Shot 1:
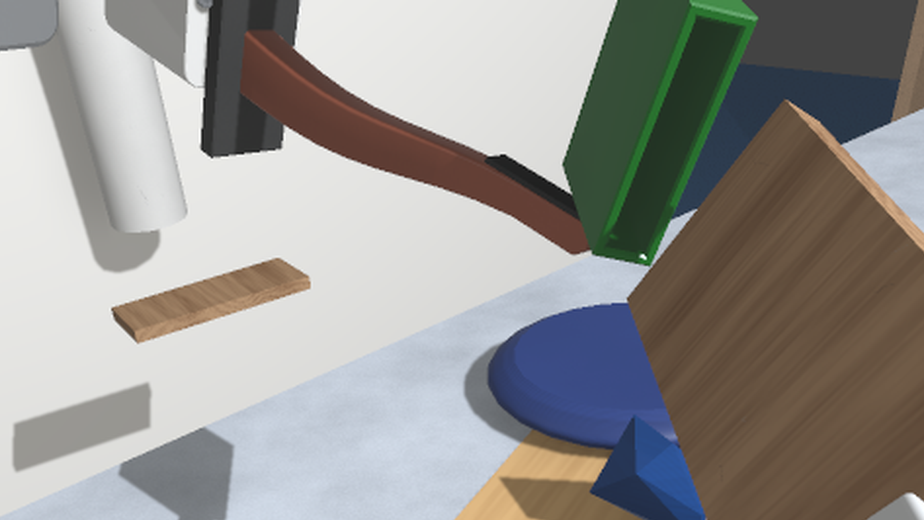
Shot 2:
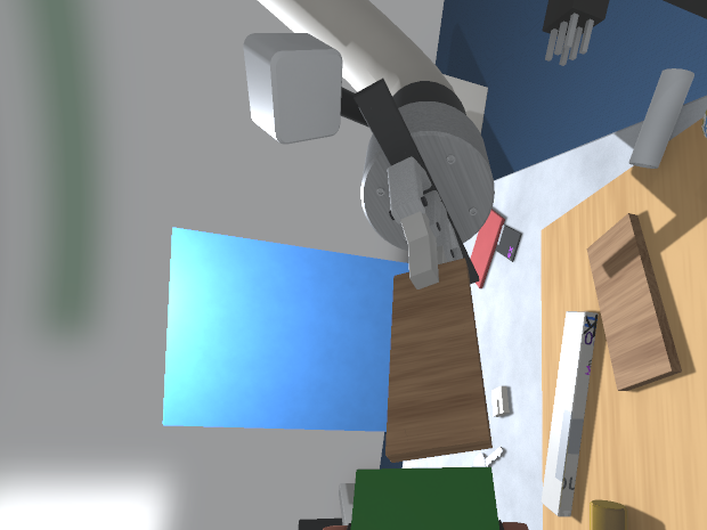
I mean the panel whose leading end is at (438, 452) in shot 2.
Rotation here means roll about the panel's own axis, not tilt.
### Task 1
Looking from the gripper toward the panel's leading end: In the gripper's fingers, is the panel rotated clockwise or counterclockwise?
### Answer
counterclockwise
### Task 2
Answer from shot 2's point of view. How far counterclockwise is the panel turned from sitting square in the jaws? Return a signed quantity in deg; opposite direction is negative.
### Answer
-8.2
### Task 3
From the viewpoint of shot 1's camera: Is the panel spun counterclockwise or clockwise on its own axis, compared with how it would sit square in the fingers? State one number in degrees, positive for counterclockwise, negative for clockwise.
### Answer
8.2
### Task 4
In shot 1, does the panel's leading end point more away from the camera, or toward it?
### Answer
away
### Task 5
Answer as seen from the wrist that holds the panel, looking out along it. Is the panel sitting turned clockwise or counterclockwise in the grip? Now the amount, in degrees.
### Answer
8.2° counterclockwise
